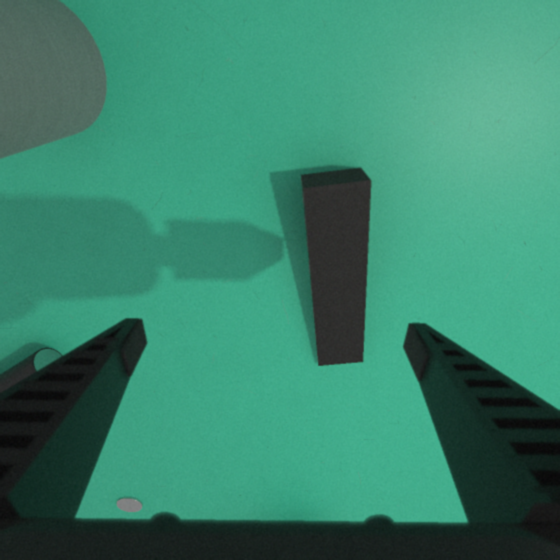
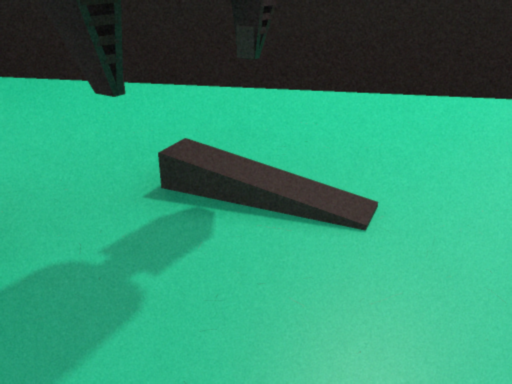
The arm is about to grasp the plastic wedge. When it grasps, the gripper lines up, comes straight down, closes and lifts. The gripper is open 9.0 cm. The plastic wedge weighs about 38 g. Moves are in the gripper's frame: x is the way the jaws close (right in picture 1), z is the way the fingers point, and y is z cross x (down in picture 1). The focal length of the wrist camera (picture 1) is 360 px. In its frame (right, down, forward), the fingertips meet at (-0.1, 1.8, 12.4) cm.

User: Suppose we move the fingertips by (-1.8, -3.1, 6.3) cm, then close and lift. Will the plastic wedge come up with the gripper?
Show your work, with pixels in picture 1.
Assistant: Open fingertips: (137, 187) and (336, 191)
Their height above the table: 0.9 cm
Way in: a finger hits the plastic wedge at (342, 188).
Answer: No.

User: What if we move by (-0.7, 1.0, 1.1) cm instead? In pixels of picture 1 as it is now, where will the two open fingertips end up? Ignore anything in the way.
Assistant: (141, 332) and (374, 336)
